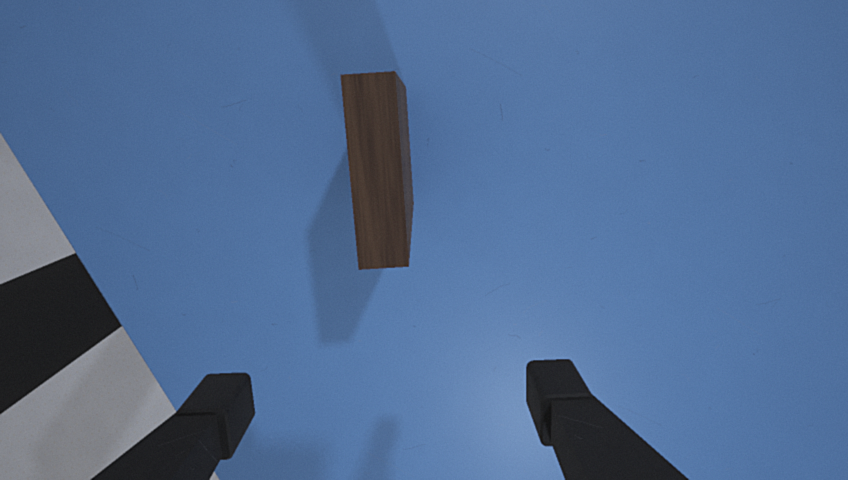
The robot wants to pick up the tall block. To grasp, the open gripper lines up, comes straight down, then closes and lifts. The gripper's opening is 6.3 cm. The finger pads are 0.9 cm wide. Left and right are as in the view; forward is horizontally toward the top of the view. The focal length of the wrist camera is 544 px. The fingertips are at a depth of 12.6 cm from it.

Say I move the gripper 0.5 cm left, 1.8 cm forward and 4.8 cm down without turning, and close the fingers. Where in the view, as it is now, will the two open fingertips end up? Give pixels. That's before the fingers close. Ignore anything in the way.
[278, 263] and [481, 255]

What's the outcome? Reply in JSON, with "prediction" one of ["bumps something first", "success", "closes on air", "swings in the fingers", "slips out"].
{"prediction": "closes on air"}

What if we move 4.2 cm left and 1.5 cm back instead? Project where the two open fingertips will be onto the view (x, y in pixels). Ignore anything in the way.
[81, 450] and [346, 439]

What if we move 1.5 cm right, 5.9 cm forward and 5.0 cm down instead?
[340, 126] and [553, 116]
